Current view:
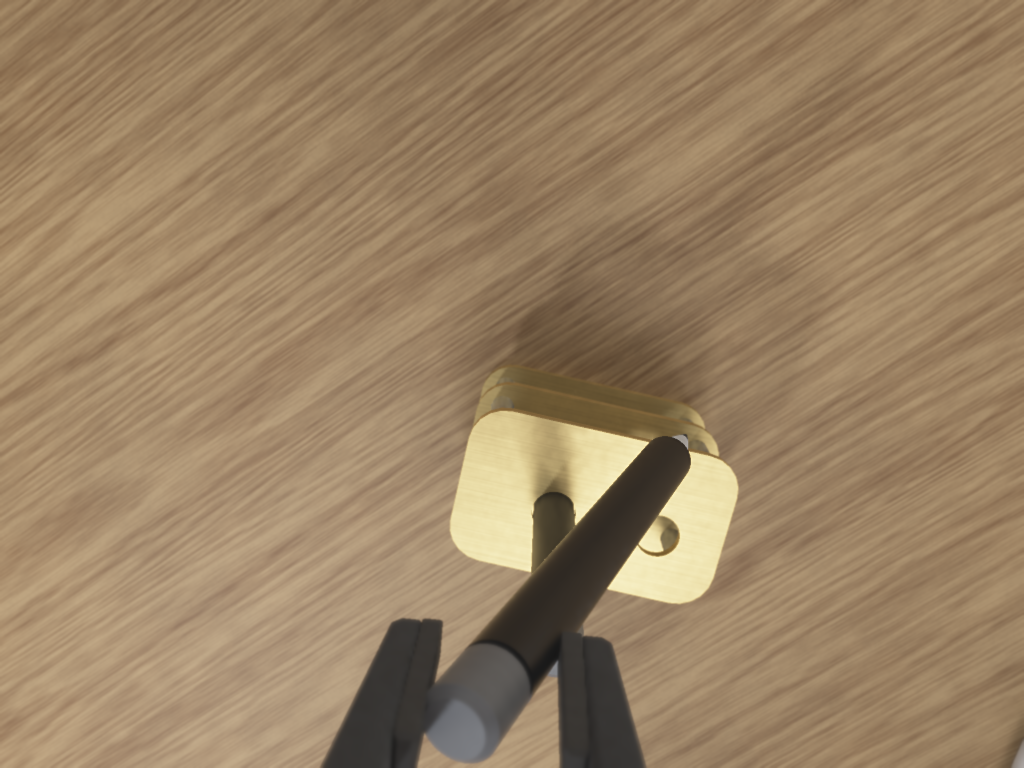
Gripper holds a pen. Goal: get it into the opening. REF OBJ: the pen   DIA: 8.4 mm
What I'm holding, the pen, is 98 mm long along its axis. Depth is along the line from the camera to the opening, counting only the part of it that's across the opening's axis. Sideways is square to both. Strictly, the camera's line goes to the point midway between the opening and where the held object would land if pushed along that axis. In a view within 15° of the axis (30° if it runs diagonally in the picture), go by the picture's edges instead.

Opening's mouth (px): [657, 536]
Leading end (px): [685, 435]
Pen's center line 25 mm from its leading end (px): [651, 479]
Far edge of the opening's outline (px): [665, 555]
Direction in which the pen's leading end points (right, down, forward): [0.38, -0.23, 0.89]
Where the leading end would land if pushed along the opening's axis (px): [676, 417]
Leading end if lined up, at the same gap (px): [665, 562]
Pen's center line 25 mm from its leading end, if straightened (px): [707, 480]
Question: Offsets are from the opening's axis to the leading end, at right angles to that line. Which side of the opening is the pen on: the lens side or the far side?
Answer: the lens side
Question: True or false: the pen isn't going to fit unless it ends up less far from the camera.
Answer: False
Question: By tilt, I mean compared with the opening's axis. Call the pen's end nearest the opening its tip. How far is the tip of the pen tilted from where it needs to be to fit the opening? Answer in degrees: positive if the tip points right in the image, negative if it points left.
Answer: +19°
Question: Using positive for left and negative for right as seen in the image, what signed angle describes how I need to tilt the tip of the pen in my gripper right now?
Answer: 19°
